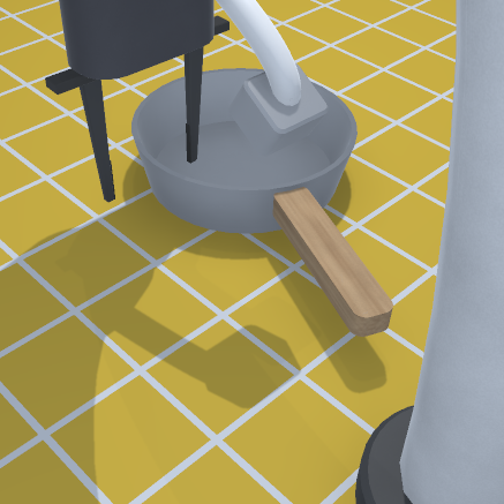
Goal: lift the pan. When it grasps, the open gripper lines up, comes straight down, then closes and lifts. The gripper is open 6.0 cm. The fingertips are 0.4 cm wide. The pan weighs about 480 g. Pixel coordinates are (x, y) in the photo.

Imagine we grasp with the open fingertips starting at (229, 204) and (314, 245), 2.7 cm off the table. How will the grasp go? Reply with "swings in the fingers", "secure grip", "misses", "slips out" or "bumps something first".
bumps something first
